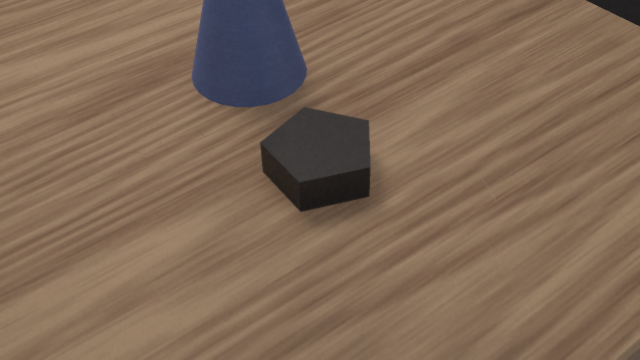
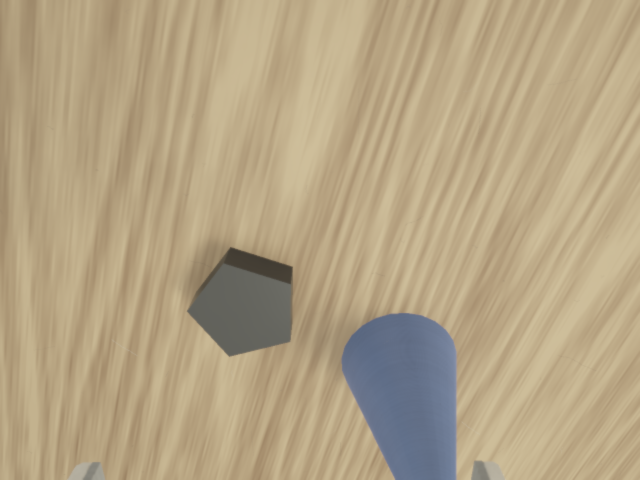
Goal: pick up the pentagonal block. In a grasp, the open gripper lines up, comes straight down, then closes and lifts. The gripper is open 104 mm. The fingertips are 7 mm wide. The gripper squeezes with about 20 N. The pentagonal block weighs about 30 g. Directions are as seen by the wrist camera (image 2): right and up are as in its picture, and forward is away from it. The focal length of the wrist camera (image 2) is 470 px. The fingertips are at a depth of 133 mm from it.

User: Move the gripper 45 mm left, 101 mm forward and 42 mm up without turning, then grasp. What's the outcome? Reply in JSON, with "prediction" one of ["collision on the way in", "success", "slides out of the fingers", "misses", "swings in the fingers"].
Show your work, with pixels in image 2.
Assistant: Open fingertips: (106, 286) and (315, 285)
Their height above the table: 7 mm
Way in: clear.
The fingers overlap it by 12 mm from their tips.
Width at the pads: 42 mm
Once gripped, the pads press on it about 20° from head-on.
Weight: about 30 g
Center of mass: (246, 302), 9 mm horizontally from the middle of where it's gripped
The pads can hold that.
Answer: {"prediction": "success"}

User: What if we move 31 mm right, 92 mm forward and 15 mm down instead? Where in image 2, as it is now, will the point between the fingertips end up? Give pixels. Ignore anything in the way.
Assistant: (365, 406)

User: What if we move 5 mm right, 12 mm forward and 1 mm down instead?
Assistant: (305, 452)
